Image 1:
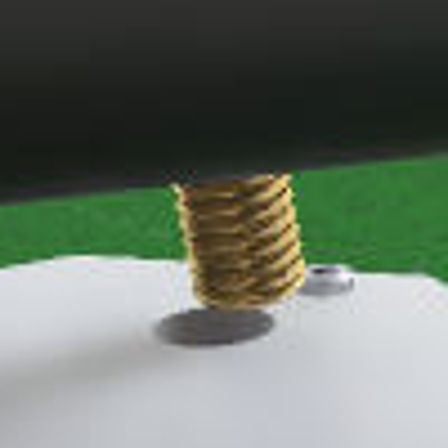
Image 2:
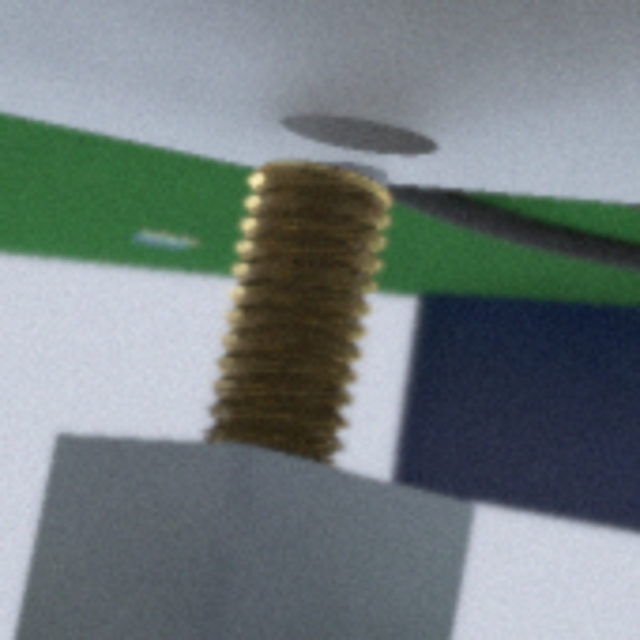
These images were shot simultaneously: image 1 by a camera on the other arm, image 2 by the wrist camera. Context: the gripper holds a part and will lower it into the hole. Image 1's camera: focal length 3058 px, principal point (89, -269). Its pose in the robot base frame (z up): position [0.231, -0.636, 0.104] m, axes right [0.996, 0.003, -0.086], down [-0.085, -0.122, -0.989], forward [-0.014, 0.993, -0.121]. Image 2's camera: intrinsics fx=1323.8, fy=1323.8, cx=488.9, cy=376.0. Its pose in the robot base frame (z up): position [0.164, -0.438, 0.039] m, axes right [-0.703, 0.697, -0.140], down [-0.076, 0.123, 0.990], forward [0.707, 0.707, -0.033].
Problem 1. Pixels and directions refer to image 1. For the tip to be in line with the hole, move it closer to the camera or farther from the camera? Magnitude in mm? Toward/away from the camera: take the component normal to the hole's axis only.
0 mm
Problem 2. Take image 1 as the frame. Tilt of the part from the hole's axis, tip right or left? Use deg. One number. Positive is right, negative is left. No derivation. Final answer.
5
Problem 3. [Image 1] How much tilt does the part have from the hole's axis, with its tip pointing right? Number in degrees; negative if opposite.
5
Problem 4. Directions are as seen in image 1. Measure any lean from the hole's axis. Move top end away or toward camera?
away
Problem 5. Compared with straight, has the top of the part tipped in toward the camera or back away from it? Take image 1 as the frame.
It has tipped 7 degrees in toward the camera.
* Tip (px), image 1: (250, 286)
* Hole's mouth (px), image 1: (213, 326)
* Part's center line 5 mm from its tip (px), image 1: (240, 233)
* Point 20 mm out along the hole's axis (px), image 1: (194, 98)
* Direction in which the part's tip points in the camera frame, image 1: [0.17, 0.96, 0.24]
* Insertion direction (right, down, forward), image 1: [0.09, 0.99, 0.12]
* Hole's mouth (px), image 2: (360, 136)
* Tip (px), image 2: (324, 184)
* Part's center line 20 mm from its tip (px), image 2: (269, 467)
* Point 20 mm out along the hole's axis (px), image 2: (317, 429)
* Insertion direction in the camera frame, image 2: [0.14, -0.99, 0.03]
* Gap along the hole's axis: 3 mm
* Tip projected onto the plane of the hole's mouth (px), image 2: (330, 138)
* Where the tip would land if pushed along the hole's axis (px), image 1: (253, 322)
